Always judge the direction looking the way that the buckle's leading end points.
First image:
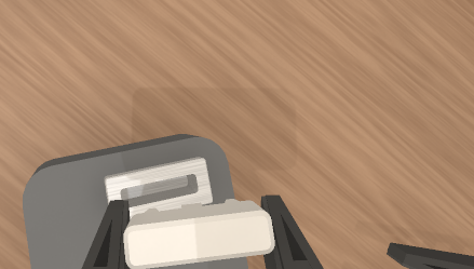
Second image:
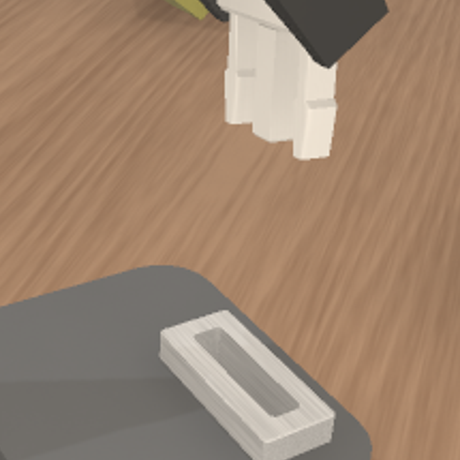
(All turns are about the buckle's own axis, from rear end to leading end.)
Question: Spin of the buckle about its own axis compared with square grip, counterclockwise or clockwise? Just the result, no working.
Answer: Counterclockwise
